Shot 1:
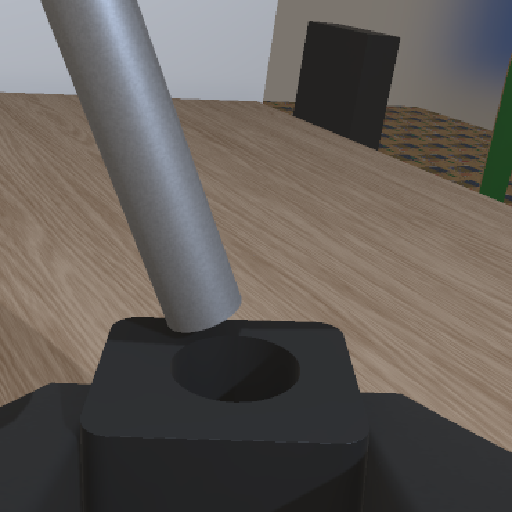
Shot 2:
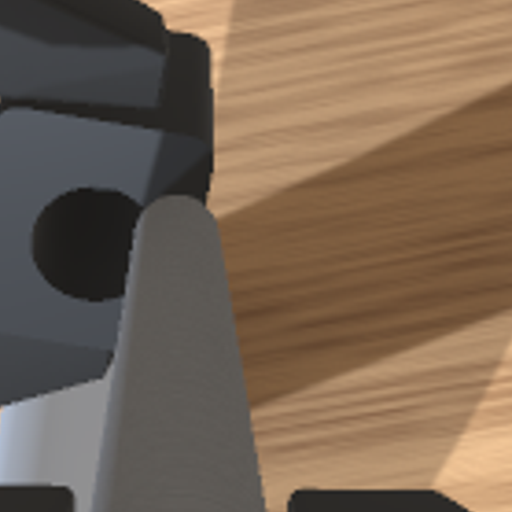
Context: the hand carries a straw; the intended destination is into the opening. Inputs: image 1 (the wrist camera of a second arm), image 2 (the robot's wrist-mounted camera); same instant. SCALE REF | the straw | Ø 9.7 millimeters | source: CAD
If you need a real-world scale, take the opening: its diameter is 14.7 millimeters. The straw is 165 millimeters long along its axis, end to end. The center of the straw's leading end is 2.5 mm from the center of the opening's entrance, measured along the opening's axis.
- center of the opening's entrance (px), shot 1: (235, 366)
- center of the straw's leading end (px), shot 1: (204, 310)
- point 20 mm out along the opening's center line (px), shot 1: (240, 196)
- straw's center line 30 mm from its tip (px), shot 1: (118, 80)
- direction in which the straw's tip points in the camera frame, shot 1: [0.31, 0.90, 0.32]
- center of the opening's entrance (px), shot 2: (94, 244)
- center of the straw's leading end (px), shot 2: (176, 237)
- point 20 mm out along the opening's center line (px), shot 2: (85, 331)
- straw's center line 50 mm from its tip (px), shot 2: (177, 310)
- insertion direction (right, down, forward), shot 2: [0.02, -0.32, 0.95]
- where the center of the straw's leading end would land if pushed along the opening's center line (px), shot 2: (177, 227)
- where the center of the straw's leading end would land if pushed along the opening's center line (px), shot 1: (204, 328)
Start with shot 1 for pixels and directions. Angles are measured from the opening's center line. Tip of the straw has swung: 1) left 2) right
2
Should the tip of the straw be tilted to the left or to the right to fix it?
The tip should be tilted to the left.
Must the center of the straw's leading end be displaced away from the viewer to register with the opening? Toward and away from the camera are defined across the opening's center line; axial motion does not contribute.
no
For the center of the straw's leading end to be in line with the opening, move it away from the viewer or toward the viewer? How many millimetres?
toward, 9.0 mm
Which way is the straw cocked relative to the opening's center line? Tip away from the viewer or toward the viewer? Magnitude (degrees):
away, 3 degrees
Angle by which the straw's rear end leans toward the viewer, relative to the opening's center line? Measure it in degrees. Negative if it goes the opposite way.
3
